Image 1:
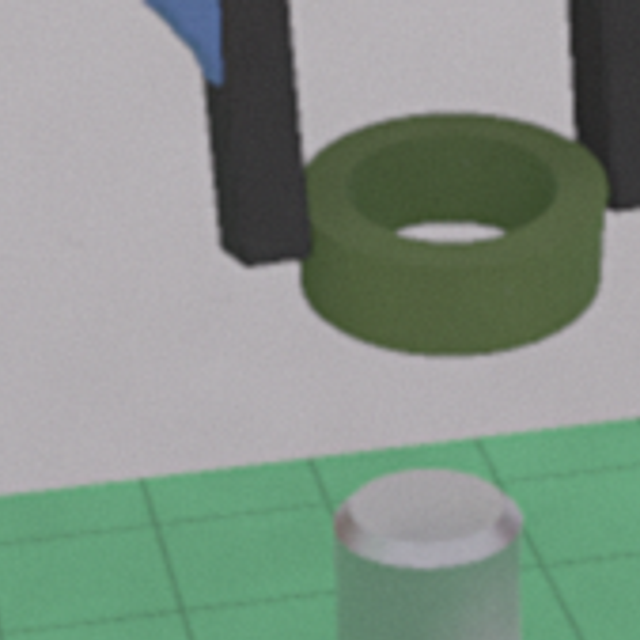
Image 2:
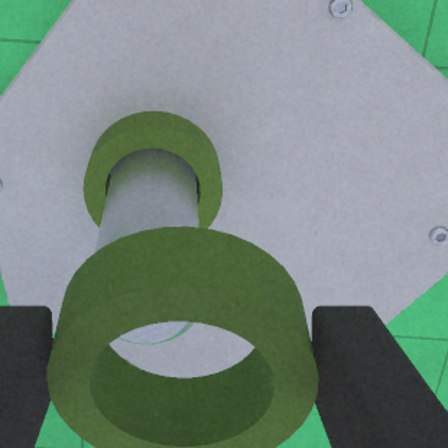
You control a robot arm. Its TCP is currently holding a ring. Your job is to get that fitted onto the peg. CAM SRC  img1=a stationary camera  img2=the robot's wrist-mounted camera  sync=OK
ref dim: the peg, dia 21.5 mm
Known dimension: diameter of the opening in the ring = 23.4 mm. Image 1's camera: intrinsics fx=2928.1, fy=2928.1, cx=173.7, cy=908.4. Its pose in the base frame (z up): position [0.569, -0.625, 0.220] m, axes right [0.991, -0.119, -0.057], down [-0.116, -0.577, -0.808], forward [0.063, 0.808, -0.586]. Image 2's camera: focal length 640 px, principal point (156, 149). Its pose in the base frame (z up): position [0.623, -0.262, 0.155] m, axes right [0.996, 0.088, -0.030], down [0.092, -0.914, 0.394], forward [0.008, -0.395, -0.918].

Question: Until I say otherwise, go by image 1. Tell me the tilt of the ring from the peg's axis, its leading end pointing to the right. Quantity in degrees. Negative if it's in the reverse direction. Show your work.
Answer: Leading end at (449, 277)
10 mm back along its center line: (451, 198)
If it were straight, that would be at (449, 193)
The difference has a component of 2.1 px to the right
At about 9.04 px/mm, that's 2.1 / 9.04 = 0.2 mm
Its rear end leans asin(0.2 / 10) = 1° that way, so its leading end points to the left
Answer: -1

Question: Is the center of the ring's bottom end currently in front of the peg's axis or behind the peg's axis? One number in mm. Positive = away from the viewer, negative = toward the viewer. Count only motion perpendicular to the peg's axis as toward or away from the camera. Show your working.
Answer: Image 1: leading end at (449, 277), peg at (427, 505)
Image 2: leading end at (181, 321), peg at (144, 304)
Let g be the gap along the axis, d the offset away from image 1's camera, and s the offset to the right in image 1
s ≈ 2.6 mm
In image 1 it looks 25.5 mm out along the axis: 0.88 g + 0.47 d = 25.5
In image 2 it looks 1.9 mm out along the axis: 0.6 g - 0.78 d + 0.16 s = 1.9
Solving: g = 21.3 mm, d = 14.5 mm
Answer: 14.5

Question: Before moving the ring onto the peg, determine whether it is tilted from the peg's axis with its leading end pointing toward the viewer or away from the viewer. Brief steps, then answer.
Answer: If it were straight, the ring would be seen about 66° from end-on
It's seen about 59° from end-on
Its rear end leans 66 - 59 = 7° toward the viewer, so its leading end points away from the viewer
Answer: Away
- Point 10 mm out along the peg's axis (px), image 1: (426, 425)
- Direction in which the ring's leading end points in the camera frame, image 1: [0.04, 0.73, 0.68]
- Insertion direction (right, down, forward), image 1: [0.06, 0.81, 0.59]
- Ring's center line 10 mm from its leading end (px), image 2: (181, 378)
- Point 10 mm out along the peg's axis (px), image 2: (141, 341)
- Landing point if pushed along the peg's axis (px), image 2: (181, 242)
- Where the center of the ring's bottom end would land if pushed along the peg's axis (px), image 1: (449, 446)

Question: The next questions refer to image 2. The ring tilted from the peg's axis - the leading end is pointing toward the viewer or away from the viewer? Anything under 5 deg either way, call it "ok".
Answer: Toward

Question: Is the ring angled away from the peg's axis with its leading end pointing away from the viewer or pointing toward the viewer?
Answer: Toward

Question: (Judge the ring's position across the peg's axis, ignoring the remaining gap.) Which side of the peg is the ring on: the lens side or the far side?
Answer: the lens side
